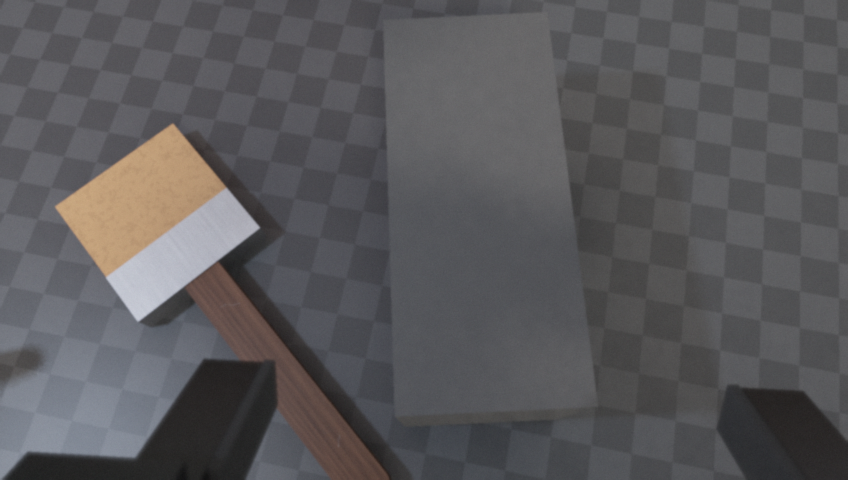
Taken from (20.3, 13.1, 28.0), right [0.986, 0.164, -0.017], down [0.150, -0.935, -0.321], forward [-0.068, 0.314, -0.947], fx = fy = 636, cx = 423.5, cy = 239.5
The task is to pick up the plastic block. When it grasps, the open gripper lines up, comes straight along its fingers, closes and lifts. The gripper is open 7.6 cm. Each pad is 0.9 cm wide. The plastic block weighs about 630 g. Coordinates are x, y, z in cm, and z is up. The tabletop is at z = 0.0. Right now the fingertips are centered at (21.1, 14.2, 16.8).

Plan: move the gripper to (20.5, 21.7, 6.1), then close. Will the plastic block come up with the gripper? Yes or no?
Yes
